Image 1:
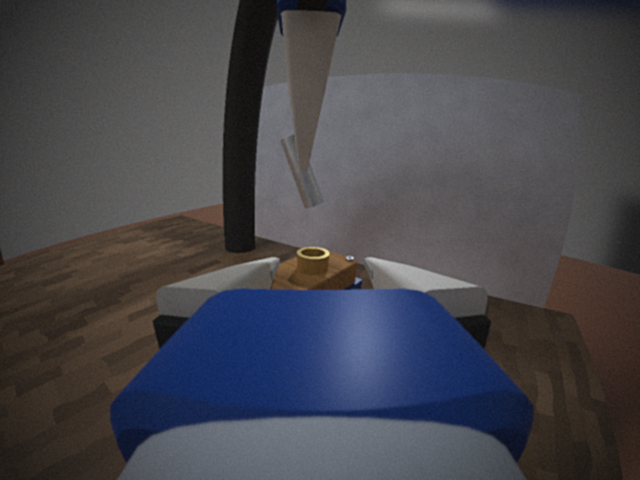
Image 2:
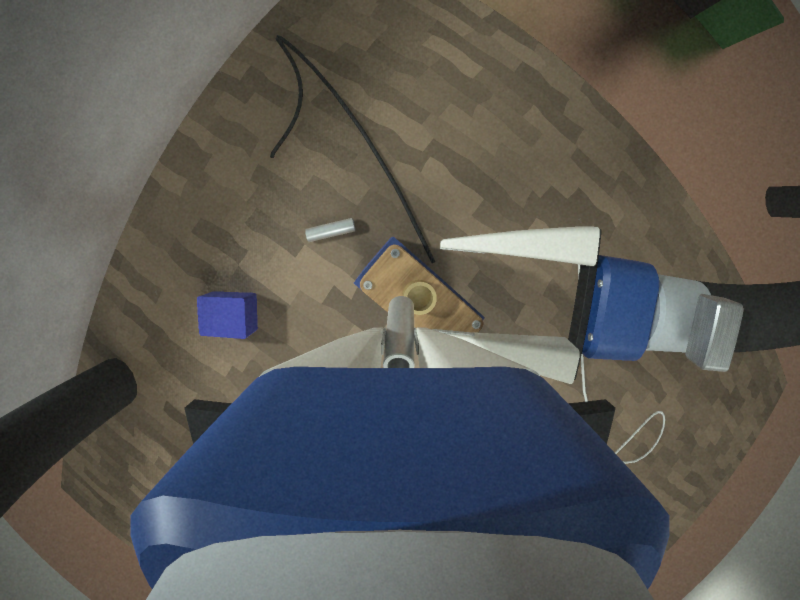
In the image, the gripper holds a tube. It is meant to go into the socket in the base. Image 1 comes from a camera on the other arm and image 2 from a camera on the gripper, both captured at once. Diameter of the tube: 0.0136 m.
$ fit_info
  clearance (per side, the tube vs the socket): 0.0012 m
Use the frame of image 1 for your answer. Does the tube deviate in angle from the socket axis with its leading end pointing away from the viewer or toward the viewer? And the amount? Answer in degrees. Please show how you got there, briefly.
If it were straight, the tube would be seen about 79° from end-on
It's seen about 82° from end-on
Its rear end leans 82 - 79 = 3° away from the viewer, so its leading end points toward the viewer
Final answer: 3° toward
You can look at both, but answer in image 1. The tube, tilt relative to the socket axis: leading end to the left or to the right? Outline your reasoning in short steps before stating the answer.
Leading end at (314, 204)
30 mm back along its center line: (298, 161)
If it were straight, that would be at (316, 158)
The difference has a component of 17.4 px to the left
At about 1.57 px/mm, that's 17.4 / 1.57 = 11.1 mm
Its rear end leans asin(11.1 / 30) = 22° that way, so its leading end points to the right
Final answer: Right
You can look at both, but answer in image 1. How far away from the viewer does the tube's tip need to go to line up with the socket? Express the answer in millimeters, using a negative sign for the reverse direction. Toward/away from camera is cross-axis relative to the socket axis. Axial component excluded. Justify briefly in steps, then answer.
Leading end at (314, 204), socket at (313, 252)
Gap along the axis ≈ 28.3 mm
Pushed straight in, it lands at (312, 245)
Its miss has a component of 6.7 px away from the viewer
Scale that way ≈ 0.52 px/mm
Offset = 6.7 / 0.52 = 12.9 mm
Final answer: -12.9
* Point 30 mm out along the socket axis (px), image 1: (314, 206)
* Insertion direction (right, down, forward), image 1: [-0.04, 0.95, 0.30]
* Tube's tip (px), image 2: (401, 306)
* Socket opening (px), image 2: (420, 298)
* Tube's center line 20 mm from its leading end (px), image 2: (400, 328)
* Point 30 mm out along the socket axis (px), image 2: (425, 307)
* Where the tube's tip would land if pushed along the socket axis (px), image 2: (399, 298)
